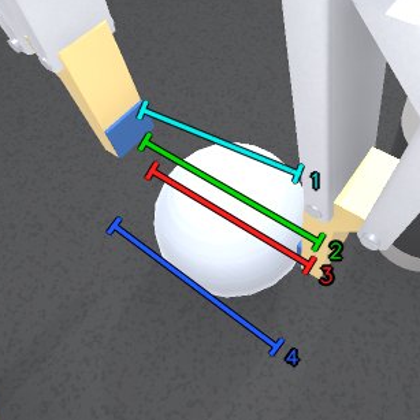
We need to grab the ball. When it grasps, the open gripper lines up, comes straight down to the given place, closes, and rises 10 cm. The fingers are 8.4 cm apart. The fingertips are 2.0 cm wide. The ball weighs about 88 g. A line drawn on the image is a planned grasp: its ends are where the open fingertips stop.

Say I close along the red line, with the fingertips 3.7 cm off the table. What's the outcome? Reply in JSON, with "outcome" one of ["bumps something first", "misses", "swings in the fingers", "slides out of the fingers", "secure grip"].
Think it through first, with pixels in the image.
Open fingertips: [152, 170] and [309, 265]
Way in: clear.
The fingers overlap it by 2.8 cm from their tips.
Width at the pads: 6.3 cm
Once gripped, the pads press on it about 10° from head-on.
Weight: about 88 g
Center of mass: [233, 219], 0.2 cm horizontally from the middle of where it's gripped
The pads can hold that.
Answer: {"outcome": "secure grip"}
